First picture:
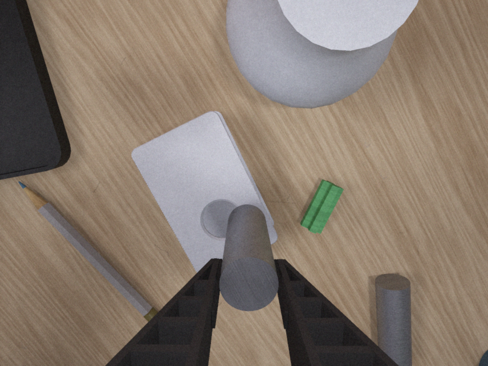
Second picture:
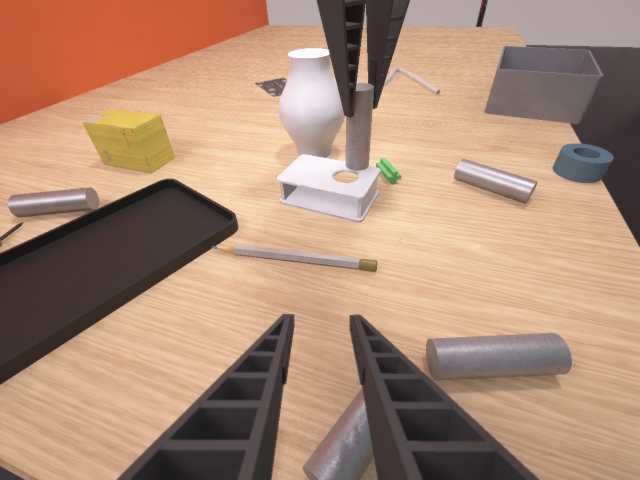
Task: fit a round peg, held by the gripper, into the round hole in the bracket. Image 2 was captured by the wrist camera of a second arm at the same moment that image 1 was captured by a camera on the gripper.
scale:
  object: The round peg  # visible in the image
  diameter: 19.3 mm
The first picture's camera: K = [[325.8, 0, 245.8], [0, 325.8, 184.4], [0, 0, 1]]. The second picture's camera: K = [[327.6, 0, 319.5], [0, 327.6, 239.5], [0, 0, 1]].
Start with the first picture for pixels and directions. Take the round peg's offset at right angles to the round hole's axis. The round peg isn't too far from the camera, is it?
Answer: No, it isn't.
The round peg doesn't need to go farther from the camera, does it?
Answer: Yes, it does.
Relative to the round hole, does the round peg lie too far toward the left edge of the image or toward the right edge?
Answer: It lies too far toward the right edge.
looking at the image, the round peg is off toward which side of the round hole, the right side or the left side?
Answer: the right side
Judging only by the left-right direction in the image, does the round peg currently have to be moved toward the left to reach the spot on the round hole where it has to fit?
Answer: Yes
